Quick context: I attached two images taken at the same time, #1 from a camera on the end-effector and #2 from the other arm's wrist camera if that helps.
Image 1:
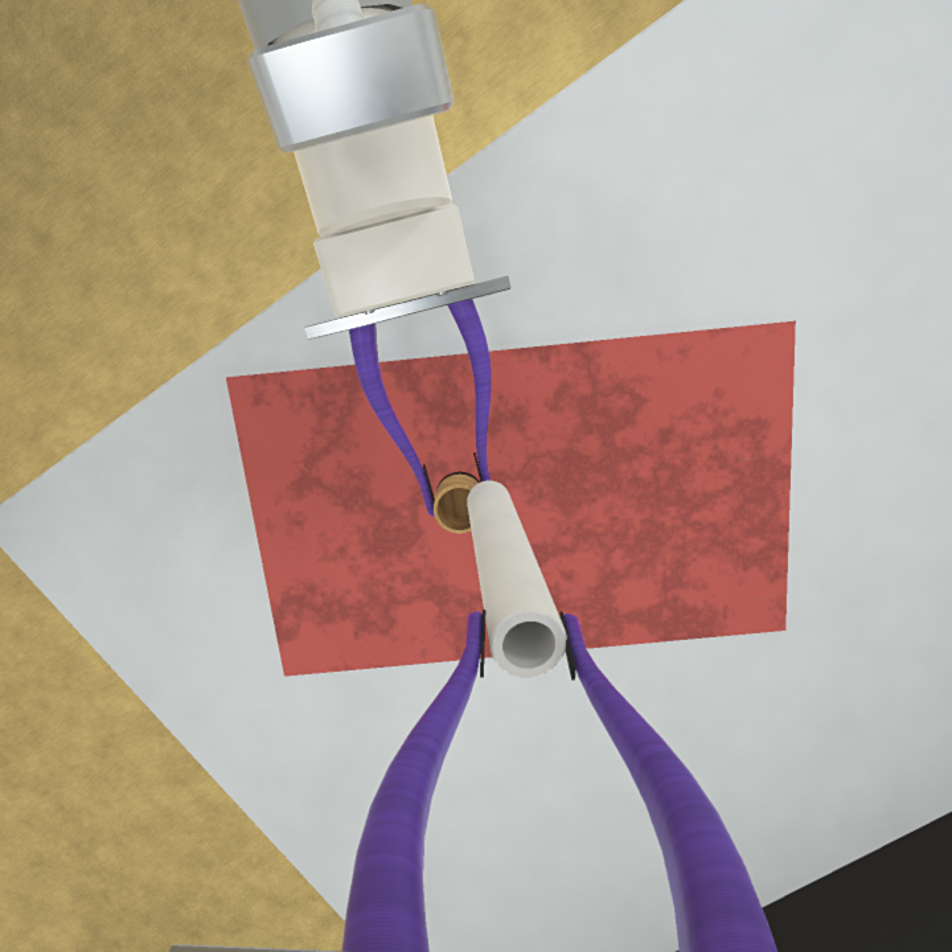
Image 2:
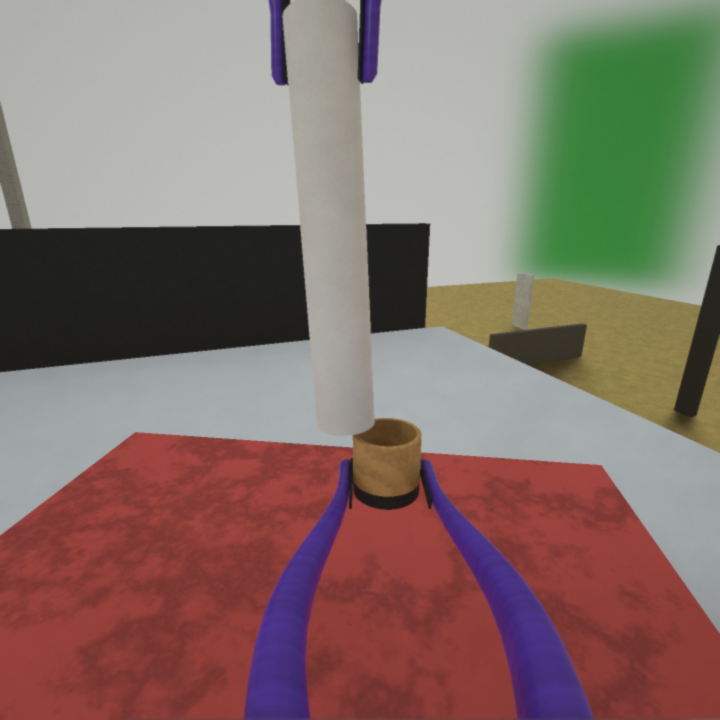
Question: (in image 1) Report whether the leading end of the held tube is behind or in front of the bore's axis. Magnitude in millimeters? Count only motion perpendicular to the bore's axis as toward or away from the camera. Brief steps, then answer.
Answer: Image 1: tip at [488, 501], bore at [459, 509]
Image 2: tip at [345, 422], bore at [387, 431]
Let g be the gap along the axis, d the offset away from image 1's camera, and s the offset to the right in image 1
s ≈ 14.6 mm
In image 1 it looks -4.4 mm out along the axis: 0.32 g + 0.94 d - 0.08 s = -4.4
In image 2 it looks 2.9 mm out along the axis: 0.89 g + 0.44 d + 0.06 s = 2.9
Solving: g = 4.8 mm, d = -5.1 mm
Answer: 5.1 mm in front
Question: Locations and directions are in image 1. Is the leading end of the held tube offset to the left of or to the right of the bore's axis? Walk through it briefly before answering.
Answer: Tip at [488, 501], bore at [459, 509]
Gap along the axis ≈ 4.7 mm
Pushed straight in, it lands at [488, 498]
Its miss has a component of 29.4 px to the right
Scale that way ≈ 2.02 px/mm
Offset = 29.4 / 2.02 = 14.6 mm
Answer: right
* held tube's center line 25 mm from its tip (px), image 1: [493, 518]
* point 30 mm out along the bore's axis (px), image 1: [458, 530]
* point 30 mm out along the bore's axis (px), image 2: [388, 355]
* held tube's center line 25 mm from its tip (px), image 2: [341, 357]
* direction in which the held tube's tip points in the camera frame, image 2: [0.05, 0.96, 0.28]
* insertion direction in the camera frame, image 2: [0.00, 0.96, 0.29]
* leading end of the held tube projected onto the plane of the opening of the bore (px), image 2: [346, 434]
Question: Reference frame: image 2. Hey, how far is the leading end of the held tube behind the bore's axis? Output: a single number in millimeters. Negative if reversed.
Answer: -2.3
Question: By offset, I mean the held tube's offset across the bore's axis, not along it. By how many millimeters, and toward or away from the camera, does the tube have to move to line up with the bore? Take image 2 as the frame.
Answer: 2.3 mm away from the camera.
